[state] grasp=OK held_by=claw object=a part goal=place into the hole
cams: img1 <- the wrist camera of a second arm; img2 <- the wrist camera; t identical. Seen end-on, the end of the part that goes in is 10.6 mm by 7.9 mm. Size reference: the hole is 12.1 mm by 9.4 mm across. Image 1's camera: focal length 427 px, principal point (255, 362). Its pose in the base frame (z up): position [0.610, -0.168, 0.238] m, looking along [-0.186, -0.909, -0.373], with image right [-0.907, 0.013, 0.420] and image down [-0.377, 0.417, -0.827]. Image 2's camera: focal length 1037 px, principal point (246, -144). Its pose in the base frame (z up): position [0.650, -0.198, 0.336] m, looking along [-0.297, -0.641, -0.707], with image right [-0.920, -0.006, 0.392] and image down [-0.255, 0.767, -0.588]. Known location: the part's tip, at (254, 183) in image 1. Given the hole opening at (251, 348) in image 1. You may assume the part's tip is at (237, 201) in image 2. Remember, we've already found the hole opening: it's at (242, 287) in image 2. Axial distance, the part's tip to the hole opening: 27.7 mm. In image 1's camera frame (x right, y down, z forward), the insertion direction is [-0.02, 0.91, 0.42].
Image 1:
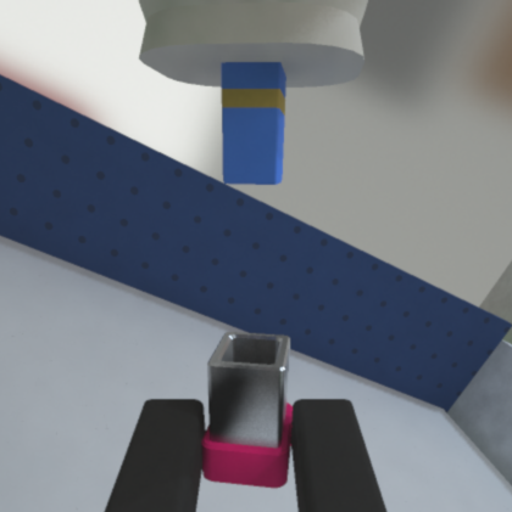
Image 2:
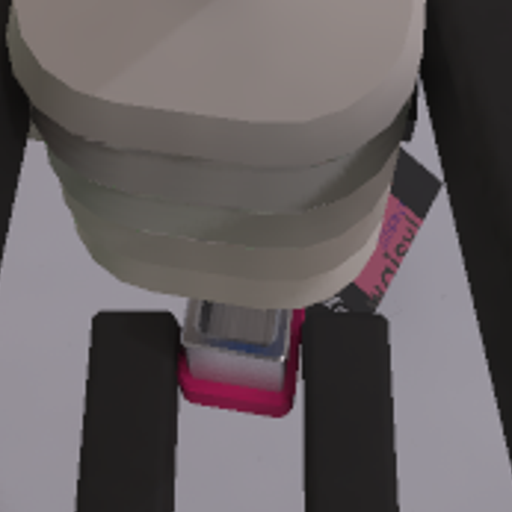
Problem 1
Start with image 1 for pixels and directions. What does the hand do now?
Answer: It's lined up and straight, so slide it straight in.
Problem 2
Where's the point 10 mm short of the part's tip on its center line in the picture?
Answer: (255, 108)
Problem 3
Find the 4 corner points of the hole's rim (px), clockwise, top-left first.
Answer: (232, 334), (280, 337), (274, 363), (219, 359)
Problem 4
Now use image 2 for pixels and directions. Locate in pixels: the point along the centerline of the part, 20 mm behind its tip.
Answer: (233, 119)
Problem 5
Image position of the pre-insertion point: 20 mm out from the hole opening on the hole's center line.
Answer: (239, 230)
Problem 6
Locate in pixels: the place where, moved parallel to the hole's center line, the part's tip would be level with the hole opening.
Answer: (242, 285)
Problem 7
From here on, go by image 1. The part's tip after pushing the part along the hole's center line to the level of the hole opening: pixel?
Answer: (251, 347)
